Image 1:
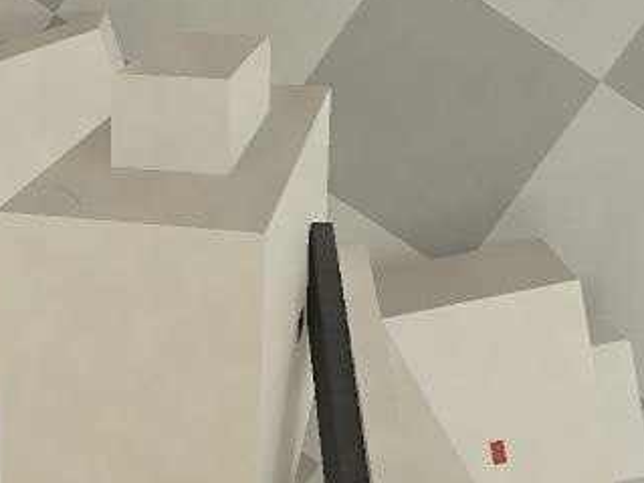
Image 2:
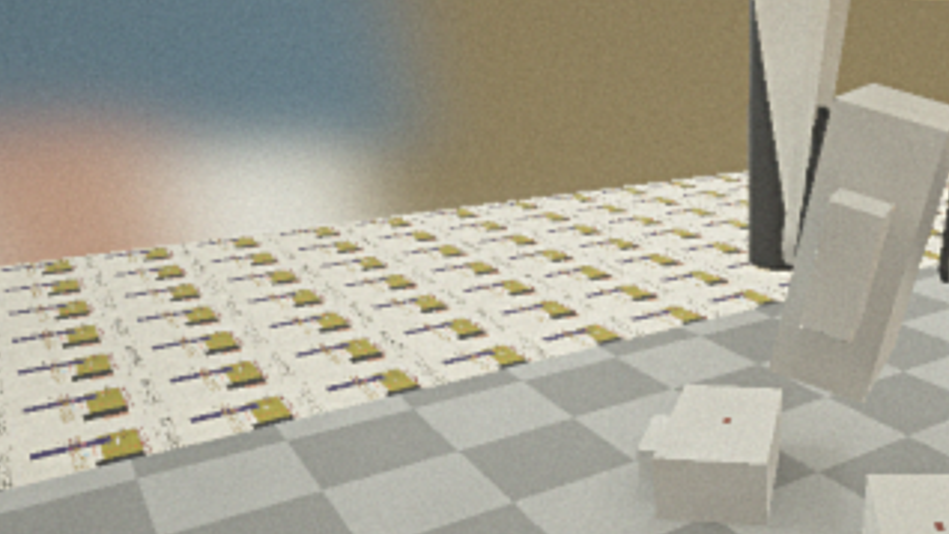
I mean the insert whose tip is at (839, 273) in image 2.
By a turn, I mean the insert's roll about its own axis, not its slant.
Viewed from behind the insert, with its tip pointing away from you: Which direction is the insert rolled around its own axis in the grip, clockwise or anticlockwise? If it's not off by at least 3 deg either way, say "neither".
Anticlockwise
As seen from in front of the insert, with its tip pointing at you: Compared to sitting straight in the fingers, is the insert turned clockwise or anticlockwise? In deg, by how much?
12.3 deg clockwise
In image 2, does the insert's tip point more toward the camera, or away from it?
Toward
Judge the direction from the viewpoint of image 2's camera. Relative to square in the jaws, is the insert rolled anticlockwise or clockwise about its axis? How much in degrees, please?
12.3 deg clockwise
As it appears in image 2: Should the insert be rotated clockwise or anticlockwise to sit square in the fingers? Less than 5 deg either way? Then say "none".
Anticlockwise
